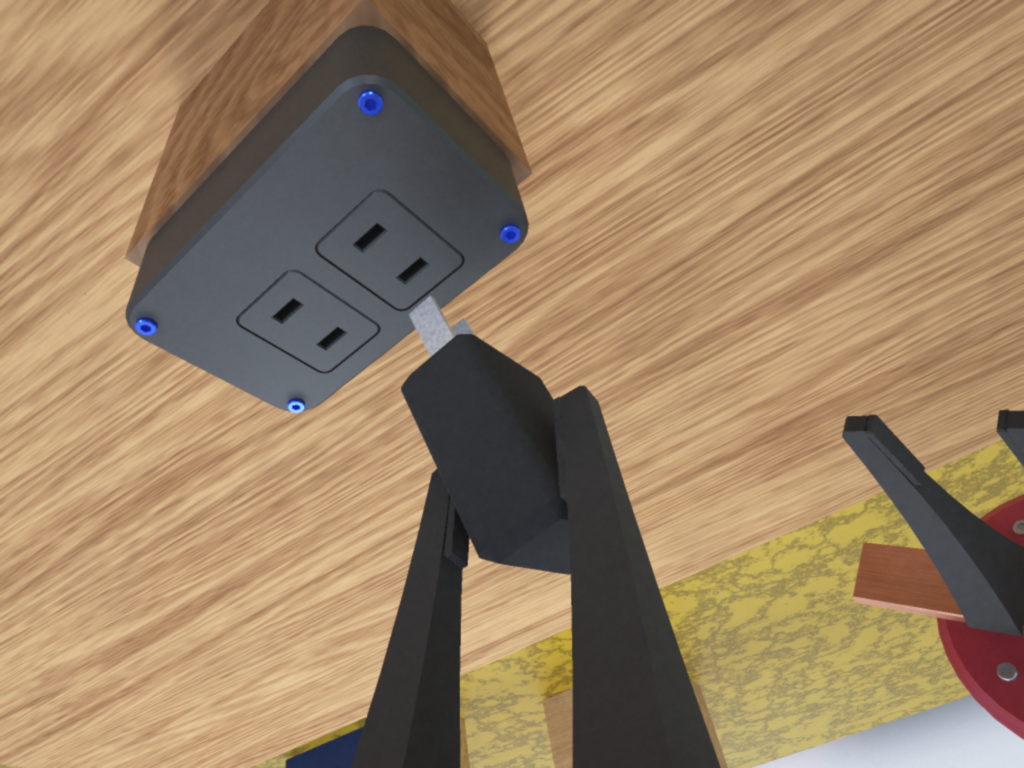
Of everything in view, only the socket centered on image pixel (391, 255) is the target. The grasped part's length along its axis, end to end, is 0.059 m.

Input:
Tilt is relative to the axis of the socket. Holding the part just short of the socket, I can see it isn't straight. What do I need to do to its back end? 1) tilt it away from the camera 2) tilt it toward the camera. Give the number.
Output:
2

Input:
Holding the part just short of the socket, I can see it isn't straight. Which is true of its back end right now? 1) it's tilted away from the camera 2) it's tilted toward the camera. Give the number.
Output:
1

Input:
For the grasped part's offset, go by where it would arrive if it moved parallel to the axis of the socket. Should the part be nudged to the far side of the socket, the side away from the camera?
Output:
No

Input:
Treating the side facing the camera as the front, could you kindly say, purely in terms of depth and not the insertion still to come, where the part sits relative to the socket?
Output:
Behind it

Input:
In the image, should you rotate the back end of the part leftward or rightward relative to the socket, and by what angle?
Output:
Leftward, 16°

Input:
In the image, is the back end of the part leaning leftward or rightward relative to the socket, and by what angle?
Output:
Rightward, 16°

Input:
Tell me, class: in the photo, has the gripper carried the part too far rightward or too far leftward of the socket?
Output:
It has carried it too far rightward.

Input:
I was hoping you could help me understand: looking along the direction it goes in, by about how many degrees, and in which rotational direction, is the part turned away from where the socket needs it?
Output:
4° clockwise

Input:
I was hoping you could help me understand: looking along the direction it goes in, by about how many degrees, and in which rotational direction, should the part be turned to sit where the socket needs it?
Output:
4° counterclockwise

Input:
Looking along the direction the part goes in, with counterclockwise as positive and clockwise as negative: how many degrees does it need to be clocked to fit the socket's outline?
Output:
4°
